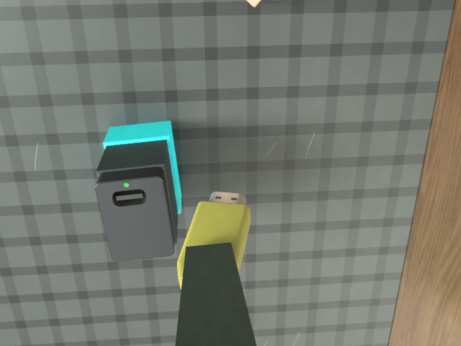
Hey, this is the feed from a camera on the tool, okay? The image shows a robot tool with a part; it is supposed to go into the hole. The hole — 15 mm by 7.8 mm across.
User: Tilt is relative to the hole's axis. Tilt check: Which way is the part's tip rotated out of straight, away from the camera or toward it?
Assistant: The tip is rotated 15° toward the camera.
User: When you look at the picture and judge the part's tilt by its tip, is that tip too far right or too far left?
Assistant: The tip is too far right.
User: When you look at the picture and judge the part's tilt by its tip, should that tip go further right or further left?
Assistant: The tip should go further left.
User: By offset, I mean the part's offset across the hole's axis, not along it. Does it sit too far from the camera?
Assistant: No.
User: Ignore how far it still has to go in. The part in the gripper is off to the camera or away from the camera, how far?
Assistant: To the camera, 10 mm.
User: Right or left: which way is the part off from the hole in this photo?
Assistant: It's off to the right.
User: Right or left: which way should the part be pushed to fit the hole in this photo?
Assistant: It should be pushed to the left.
